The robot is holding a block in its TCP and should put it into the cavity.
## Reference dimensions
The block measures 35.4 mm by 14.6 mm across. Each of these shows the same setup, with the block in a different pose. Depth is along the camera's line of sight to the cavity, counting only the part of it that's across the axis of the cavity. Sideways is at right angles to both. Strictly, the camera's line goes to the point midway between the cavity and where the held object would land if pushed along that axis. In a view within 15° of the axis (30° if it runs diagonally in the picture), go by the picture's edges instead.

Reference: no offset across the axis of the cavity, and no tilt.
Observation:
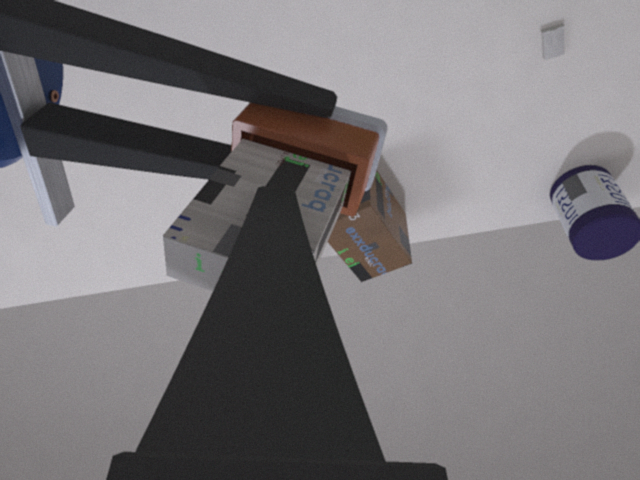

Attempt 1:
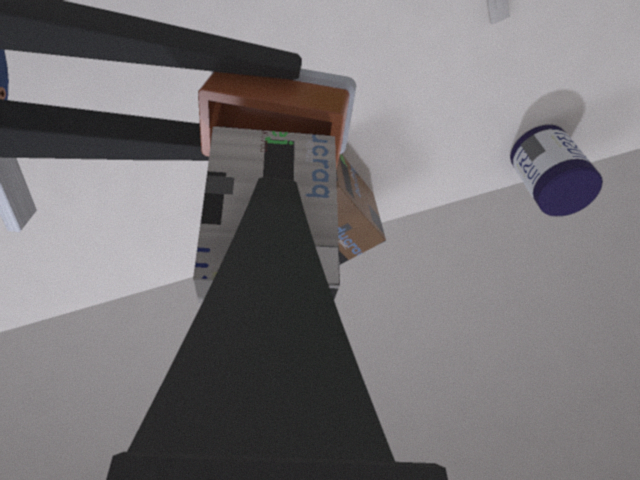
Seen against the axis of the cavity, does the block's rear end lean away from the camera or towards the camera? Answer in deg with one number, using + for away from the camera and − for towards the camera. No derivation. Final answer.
13
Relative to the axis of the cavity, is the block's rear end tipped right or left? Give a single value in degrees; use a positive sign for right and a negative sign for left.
16
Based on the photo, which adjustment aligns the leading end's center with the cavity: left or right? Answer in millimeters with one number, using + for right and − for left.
-2.8
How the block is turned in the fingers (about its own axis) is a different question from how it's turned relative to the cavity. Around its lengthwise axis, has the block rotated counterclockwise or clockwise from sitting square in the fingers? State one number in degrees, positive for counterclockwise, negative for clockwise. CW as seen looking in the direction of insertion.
2
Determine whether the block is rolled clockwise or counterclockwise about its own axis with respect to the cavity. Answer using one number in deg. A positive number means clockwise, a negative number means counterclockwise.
2
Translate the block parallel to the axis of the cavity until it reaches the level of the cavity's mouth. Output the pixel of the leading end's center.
[277, 138]
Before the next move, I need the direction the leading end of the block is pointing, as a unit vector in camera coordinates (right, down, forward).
[-0.01, -0.86, 0.51]
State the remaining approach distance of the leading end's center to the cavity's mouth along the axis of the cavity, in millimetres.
5.7 mm

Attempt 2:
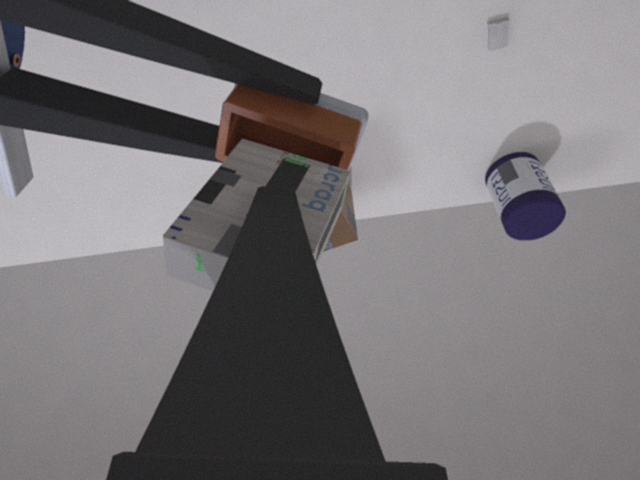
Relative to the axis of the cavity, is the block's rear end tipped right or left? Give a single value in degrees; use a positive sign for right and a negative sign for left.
-5
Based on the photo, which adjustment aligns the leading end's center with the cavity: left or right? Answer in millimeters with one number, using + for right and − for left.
-5.9
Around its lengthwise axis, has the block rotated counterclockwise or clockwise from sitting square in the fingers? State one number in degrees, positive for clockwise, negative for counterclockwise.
0
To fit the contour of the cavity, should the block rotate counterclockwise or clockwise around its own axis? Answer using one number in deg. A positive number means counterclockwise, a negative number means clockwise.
-7
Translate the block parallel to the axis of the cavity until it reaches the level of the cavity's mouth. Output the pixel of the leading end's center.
[300, 157]
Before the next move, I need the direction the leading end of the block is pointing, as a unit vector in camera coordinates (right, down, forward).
[0.28, -0.63, 0.72]
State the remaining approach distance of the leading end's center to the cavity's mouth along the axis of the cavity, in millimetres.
9.4 mm

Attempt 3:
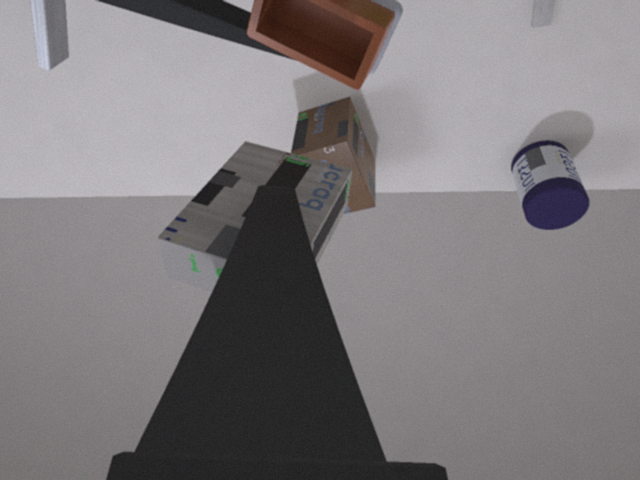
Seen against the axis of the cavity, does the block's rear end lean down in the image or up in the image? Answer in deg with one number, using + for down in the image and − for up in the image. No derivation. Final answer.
1
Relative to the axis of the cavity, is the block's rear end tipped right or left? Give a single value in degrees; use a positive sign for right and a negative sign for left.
-2
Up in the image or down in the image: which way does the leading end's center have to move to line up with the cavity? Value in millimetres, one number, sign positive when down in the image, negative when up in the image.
-30.6
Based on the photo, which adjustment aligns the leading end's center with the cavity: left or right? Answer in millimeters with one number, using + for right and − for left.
-7.3
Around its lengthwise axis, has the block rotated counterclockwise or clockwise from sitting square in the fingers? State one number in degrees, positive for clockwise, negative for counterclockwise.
-5
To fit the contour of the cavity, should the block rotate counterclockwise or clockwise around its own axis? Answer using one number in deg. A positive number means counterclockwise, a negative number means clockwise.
-15
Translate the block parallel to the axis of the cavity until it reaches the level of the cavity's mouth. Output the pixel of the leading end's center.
[331, 118]
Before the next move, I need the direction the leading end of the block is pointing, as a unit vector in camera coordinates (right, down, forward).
[0.34, -0.63, 0.70]
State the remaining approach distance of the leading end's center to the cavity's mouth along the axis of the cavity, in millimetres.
38.5 mm

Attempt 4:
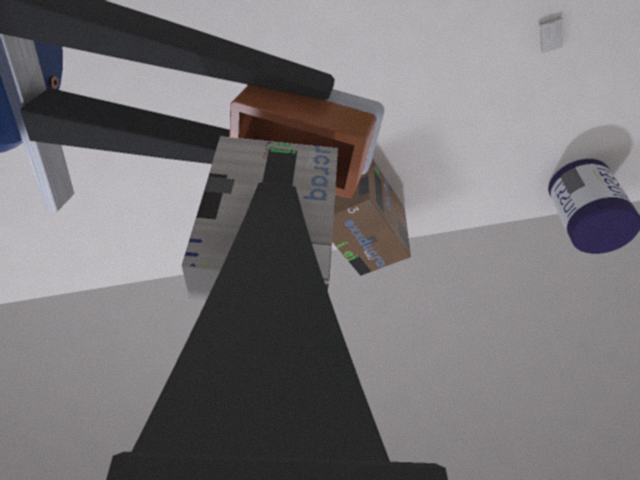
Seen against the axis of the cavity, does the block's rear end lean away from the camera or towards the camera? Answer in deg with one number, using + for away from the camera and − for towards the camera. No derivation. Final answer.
2
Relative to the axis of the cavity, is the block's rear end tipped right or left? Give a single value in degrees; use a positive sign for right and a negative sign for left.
16
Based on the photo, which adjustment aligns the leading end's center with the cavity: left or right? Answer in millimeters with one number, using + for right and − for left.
2.3
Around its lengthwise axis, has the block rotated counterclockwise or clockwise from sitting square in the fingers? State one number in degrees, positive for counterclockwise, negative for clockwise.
4
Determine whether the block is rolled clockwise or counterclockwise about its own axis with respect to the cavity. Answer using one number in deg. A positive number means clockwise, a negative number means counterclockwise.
-3
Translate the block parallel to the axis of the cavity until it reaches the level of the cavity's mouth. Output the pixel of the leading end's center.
[287, 147]
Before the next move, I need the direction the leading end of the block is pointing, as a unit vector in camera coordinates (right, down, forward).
[0.06, -0.77, 0.63]
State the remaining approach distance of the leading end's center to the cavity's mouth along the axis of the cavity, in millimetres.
7.7 mm
